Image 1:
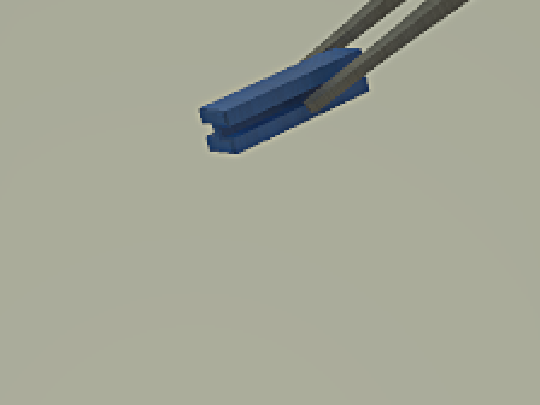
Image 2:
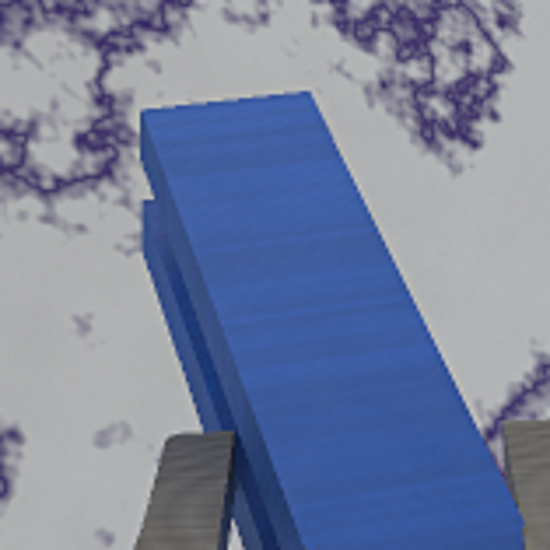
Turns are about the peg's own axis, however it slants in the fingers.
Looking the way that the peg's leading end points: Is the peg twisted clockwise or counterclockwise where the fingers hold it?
clockwise
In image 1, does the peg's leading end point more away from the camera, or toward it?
toward
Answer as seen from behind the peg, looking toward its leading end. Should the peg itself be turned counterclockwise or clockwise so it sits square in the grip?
counterclockwise
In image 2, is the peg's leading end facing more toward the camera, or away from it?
away
